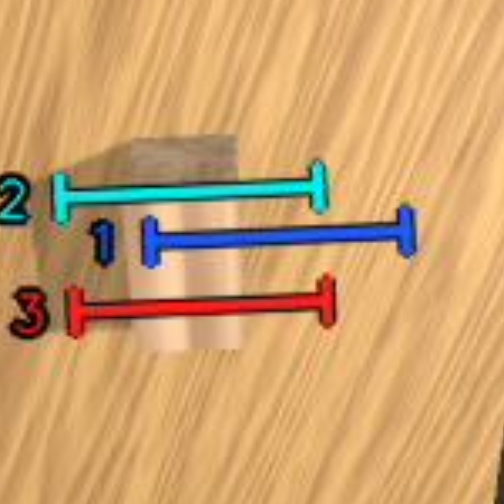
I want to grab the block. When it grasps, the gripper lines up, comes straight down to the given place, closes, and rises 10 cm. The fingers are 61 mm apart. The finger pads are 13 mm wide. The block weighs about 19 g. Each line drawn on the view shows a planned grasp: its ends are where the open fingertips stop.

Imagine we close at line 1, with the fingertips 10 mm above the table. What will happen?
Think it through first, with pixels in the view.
Open fingertips: (150, 241) and (406, 230)
Way in: a finger hits the block at (138, 311).
Answer: A finger hits the block on the way in.
